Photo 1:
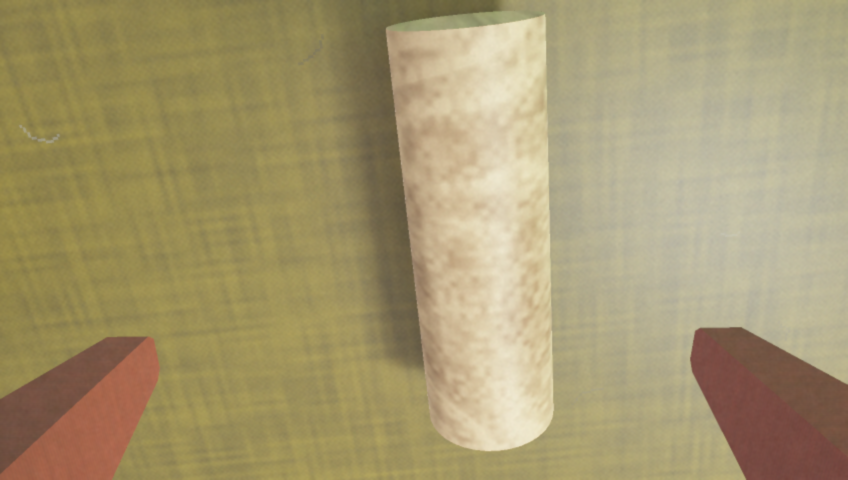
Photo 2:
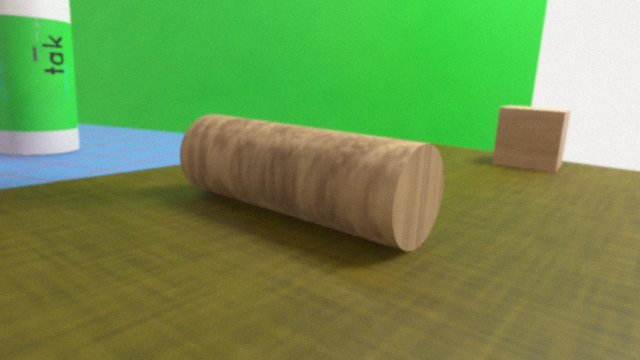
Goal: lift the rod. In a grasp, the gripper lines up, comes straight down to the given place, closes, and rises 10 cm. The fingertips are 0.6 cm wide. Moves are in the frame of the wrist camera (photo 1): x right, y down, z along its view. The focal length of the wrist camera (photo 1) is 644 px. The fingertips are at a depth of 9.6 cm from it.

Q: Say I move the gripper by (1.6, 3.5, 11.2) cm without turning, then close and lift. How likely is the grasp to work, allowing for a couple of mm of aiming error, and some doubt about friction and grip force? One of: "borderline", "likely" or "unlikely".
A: borderline

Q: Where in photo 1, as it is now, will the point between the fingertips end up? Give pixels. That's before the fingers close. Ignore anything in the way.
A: (473, 397)

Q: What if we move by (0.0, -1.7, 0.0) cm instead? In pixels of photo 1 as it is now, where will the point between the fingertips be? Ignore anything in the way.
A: (424, 234)
